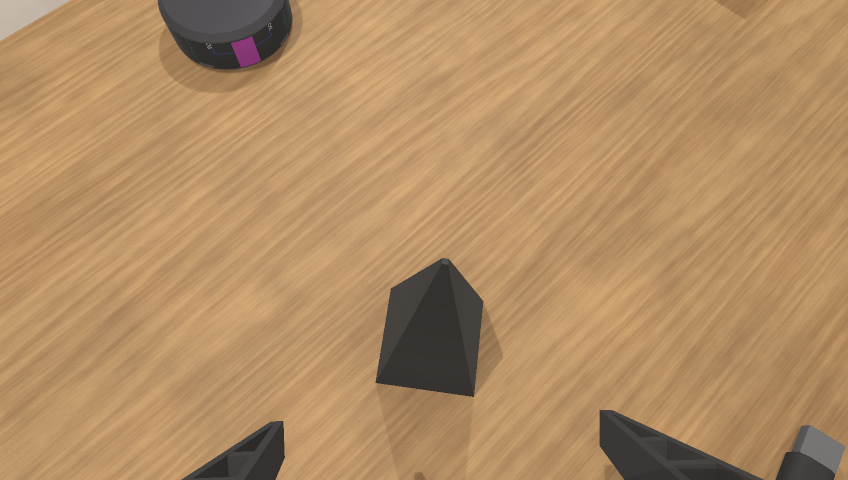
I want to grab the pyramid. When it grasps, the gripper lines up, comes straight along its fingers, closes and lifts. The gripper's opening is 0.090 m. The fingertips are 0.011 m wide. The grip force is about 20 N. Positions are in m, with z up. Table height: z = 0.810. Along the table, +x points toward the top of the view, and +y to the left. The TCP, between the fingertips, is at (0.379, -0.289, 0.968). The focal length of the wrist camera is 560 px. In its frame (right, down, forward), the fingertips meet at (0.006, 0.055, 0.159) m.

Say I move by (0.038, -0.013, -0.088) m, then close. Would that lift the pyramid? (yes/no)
no

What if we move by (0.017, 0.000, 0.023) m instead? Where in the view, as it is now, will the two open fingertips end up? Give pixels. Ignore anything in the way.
(271, 366) and (619, 356)

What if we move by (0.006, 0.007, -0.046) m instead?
(291, 427) and (538, 418)
